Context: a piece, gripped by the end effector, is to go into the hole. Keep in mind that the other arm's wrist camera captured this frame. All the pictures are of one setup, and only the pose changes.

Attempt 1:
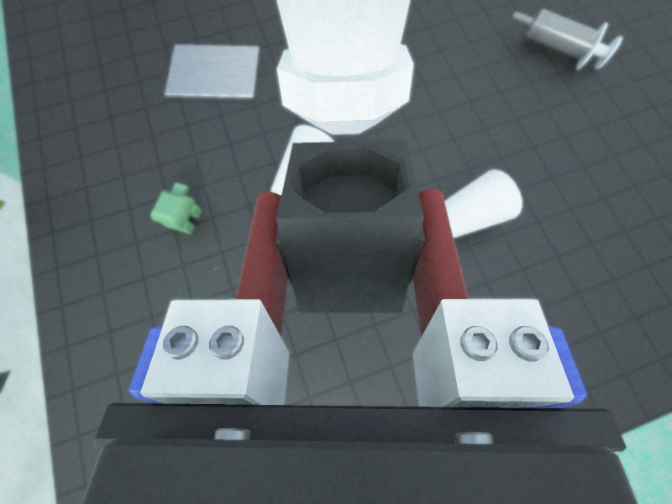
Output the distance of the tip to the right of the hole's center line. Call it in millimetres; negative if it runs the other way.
-0.6
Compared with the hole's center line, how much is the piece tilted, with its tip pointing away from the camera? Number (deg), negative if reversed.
0
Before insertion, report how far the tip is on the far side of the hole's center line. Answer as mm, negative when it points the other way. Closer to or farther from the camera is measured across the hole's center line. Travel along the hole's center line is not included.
5.3
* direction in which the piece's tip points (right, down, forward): [0.04, 0.66, 0.75]

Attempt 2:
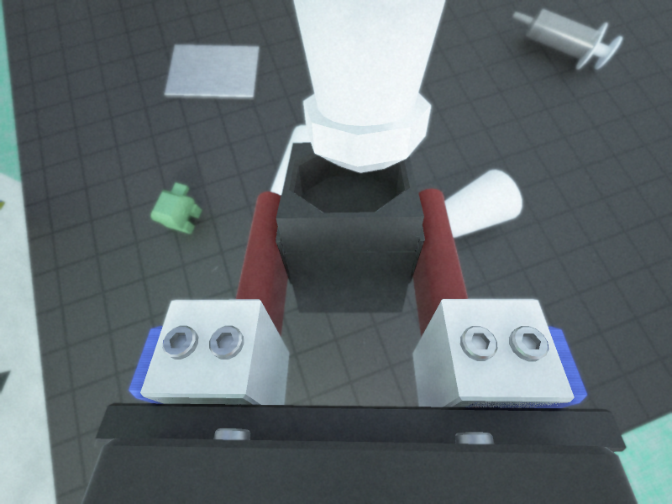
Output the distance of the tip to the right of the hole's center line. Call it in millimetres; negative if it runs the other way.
3.7
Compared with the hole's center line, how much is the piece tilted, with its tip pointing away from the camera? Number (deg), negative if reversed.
0
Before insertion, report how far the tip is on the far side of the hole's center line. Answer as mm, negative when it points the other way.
4.2
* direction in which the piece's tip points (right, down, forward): [0.04, 0.66, 0.75]

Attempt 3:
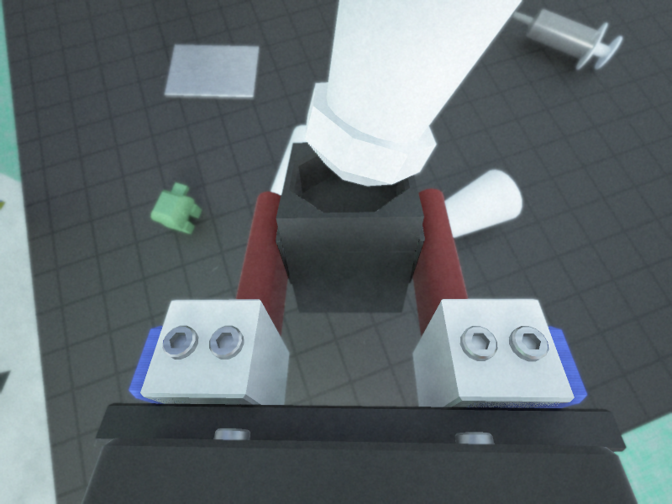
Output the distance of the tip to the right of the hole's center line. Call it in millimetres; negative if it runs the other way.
1.3
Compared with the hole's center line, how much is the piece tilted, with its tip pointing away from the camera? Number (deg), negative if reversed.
-1
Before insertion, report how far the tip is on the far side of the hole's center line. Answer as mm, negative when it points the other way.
-1.7
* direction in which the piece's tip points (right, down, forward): [-0.30, 0.63, 0.71]

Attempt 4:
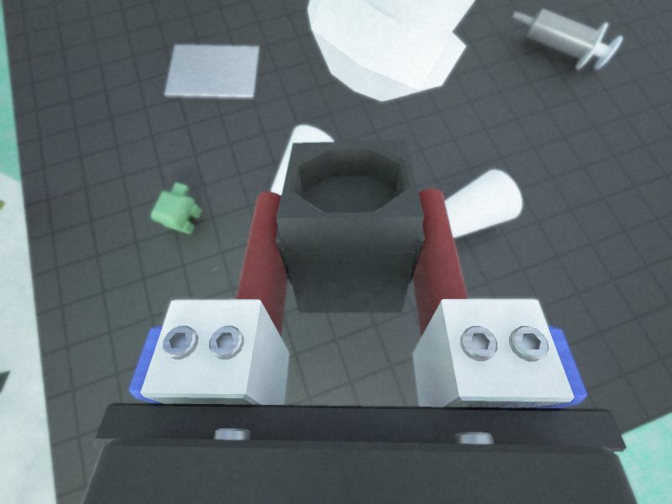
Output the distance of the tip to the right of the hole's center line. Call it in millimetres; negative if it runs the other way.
2.8
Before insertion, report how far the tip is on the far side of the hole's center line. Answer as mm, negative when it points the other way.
0.6
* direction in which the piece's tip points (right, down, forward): [-0.38, 0.61, 0.70]

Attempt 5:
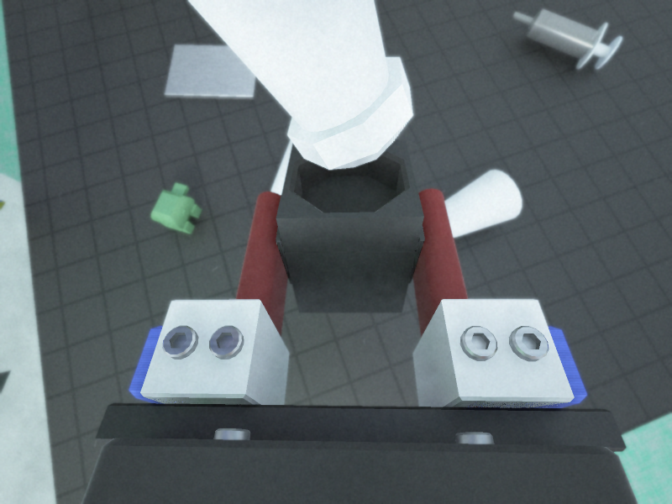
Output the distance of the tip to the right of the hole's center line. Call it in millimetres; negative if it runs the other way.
4.0
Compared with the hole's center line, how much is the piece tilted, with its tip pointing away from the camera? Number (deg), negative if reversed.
6
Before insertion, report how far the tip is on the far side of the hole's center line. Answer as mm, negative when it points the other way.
3.5
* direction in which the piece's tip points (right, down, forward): [0.46, 0.54, 0.71]

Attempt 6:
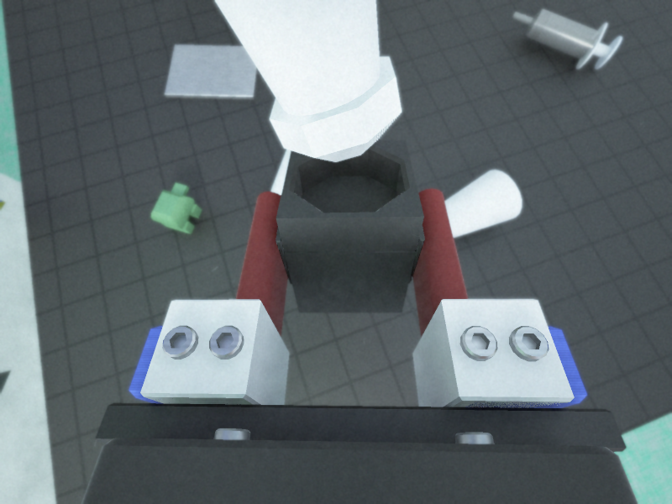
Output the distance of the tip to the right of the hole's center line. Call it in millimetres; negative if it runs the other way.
-0.3
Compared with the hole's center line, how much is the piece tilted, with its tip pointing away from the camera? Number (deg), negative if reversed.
1
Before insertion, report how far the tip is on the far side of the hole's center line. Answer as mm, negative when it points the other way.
2.1
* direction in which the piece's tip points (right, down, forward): [0.31, 0.63, 0.71]

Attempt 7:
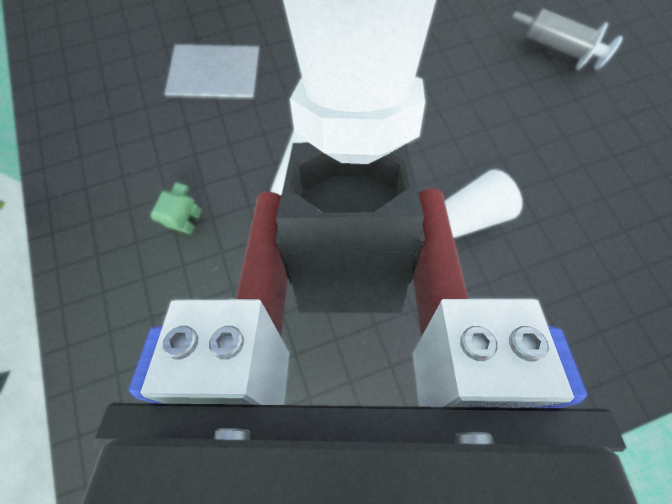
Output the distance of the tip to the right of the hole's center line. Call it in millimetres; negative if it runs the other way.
2.0
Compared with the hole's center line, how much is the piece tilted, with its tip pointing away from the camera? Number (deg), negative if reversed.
0
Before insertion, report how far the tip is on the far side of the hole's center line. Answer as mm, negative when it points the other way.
1.0
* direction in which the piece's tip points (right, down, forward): [0.04, 0.66, 0.75]

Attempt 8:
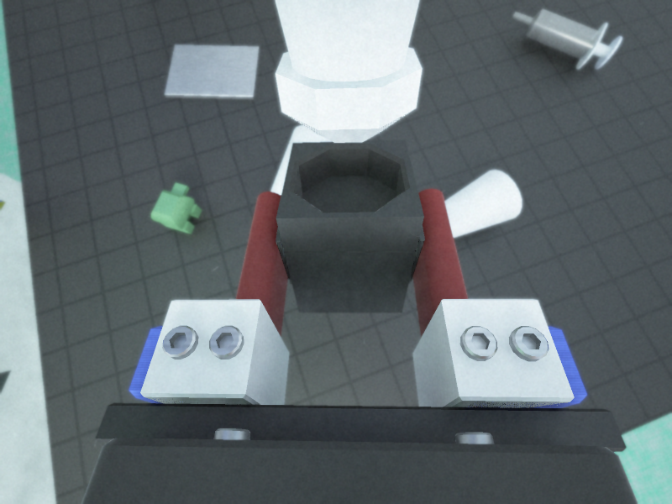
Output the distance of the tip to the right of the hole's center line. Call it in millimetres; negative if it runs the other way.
0.0
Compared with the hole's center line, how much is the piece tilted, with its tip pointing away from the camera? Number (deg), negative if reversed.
0
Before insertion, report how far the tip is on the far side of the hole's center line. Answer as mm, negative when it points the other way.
0.0
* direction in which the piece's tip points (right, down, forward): [0.04, 0.66, 0.75]
